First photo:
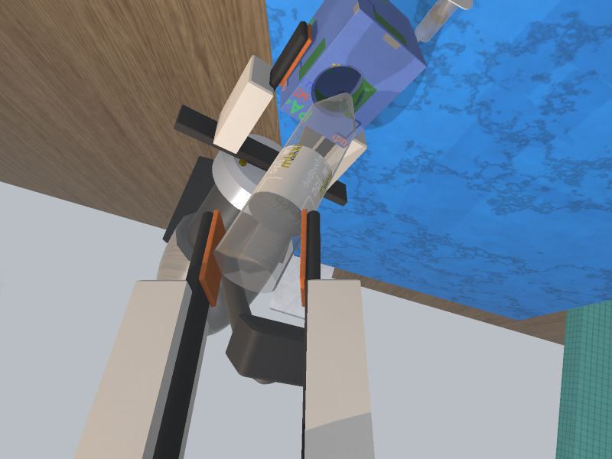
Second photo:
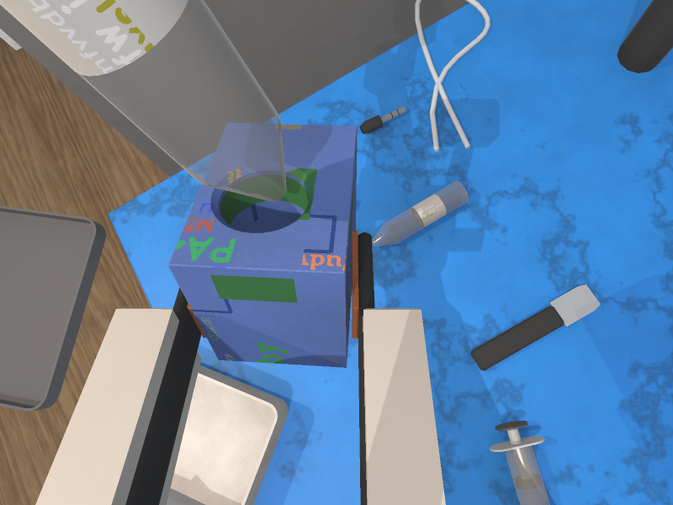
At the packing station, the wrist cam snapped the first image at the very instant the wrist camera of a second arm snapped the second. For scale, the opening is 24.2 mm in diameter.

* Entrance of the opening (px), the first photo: [340, 92]
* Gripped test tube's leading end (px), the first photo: [346, 98]
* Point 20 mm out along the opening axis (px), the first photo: [342, 117]
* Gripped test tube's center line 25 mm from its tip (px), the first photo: [327, 129]
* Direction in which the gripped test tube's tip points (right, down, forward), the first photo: [0.37, -0.74, 0.56]
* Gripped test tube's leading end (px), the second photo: [276, 192]
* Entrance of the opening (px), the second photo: [263, 194]
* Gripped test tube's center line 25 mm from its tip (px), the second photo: [222, 129]
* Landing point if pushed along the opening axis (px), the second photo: [277, 195]
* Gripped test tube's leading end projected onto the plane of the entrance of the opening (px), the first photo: [346, 96]
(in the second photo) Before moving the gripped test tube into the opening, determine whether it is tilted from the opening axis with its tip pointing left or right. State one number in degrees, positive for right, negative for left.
21
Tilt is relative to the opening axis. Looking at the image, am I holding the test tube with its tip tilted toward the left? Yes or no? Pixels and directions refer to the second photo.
No
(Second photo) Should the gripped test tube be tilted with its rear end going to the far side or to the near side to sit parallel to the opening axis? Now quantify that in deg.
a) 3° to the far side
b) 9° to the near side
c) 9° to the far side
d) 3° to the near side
c
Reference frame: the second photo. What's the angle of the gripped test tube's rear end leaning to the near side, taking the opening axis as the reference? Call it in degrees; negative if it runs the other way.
9
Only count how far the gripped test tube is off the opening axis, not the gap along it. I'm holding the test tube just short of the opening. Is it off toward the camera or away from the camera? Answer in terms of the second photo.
It's off toward the camera.
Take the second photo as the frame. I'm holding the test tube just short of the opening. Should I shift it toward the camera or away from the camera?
I should shift it away from the camera.
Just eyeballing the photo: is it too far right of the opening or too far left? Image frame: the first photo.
It's too far right.
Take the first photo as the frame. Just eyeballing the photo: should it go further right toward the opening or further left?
It should go further left.
